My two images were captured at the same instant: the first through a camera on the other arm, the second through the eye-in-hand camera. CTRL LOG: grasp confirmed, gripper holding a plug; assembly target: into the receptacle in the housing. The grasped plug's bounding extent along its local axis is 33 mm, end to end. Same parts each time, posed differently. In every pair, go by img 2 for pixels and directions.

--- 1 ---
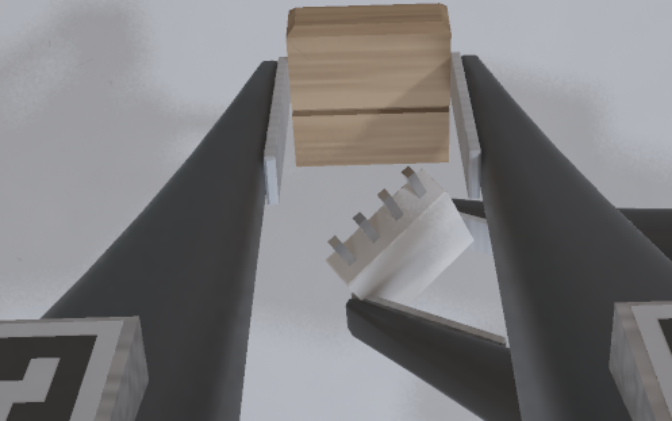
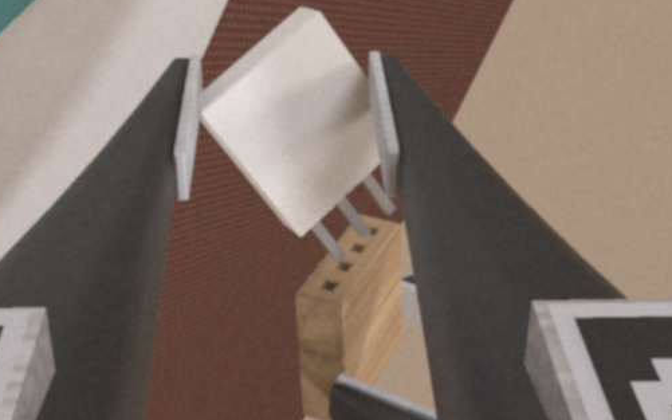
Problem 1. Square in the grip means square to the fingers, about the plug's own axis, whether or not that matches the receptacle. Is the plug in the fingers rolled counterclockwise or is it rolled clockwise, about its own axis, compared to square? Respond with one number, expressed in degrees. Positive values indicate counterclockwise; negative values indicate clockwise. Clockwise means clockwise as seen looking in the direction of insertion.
26.9
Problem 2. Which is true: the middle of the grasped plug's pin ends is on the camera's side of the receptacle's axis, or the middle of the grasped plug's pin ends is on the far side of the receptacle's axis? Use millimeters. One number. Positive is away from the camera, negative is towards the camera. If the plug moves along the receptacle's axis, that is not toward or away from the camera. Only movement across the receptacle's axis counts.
-1.6
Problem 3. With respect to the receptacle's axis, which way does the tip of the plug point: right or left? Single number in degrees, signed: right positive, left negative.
30.4

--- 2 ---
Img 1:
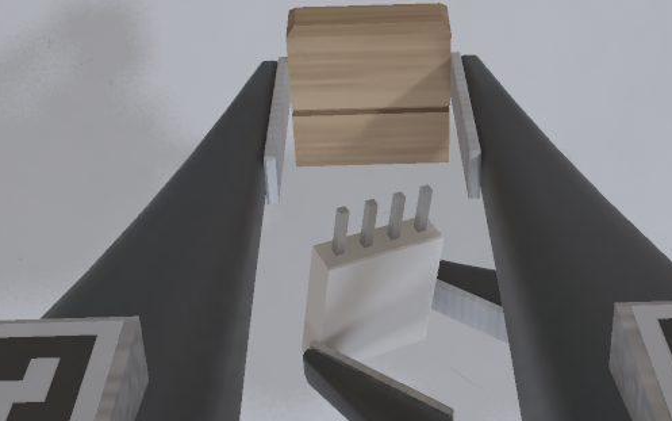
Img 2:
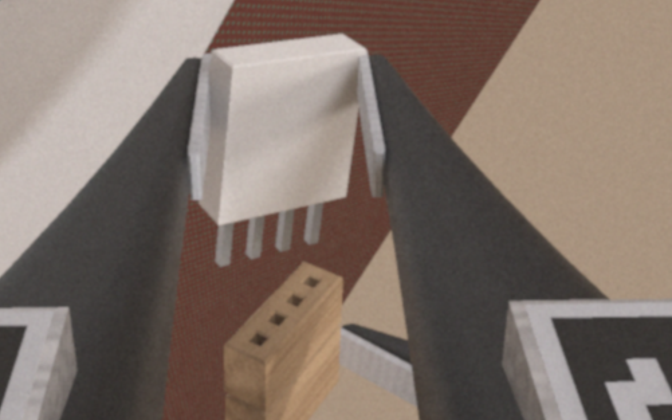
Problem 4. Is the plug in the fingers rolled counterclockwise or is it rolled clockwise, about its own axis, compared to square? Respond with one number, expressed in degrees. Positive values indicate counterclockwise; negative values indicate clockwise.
30.6
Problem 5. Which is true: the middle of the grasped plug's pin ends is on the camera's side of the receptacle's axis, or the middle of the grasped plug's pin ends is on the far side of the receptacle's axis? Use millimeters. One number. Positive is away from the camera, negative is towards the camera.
-0.5
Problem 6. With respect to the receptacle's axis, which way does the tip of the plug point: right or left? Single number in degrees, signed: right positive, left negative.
-5.5
